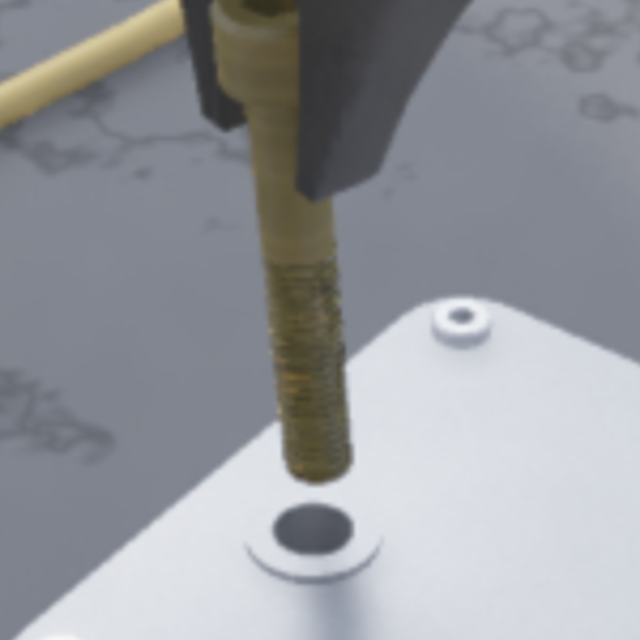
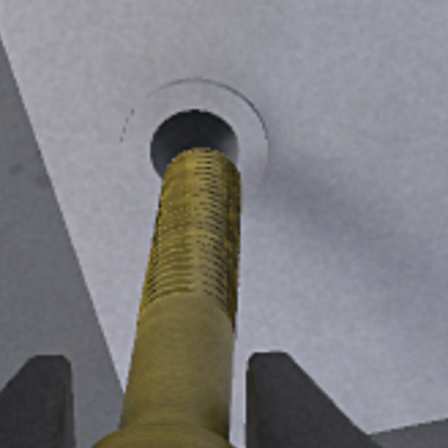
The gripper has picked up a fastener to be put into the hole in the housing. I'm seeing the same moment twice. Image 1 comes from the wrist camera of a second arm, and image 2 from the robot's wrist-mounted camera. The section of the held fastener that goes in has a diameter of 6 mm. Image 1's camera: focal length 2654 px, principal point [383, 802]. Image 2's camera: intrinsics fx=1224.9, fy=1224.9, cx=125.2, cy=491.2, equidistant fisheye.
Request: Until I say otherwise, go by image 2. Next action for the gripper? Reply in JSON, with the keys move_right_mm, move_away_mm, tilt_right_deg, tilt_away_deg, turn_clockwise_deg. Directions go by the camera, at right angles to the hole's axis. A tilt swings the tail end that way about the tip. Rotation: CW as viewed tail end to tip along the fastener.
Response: {"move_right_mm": -0.6, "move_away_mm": 0.3, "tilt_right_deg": 3, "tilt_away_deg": -2, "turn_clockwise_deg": 0}
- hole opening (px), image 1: [313, 529]
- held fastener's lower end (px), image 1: [319, 464]
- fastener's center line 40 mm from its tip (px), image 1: [278, 29]
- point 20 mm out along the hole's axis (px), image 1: [309, 337]
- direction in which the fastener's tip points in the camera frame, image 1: [0.06, 0.69, 0.73]
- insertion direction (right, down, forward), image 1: [0.00, 0.68, 0.73]
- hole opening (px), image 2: [194, 151]
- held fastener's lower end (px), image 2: [202, 183]
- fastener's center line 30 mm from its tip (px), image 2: [175, 420]
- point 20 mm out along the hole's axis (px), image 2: [192, 261]
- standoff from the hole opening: 7.3 mm
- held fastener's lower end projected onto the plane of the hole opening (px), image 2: [202, 148]
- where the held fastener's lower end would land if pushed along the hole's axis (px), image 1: [320, 531]

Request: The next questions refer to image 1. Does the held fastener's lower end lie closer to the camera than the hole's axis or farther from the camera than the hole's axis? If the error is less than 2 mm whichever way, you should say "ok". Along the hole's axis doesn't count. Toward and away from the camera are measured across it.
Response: ok
